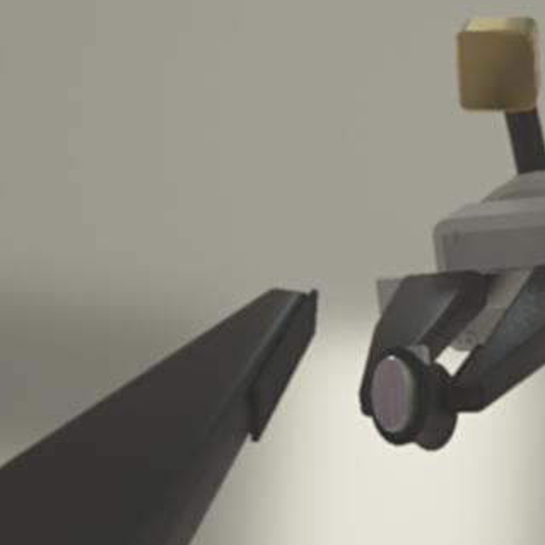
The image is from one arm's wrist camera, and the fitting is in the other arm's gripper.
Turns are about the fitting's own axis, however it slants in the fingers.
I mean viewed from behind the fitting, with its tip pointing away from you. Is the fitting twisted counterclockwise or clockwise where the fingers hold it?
clockwise
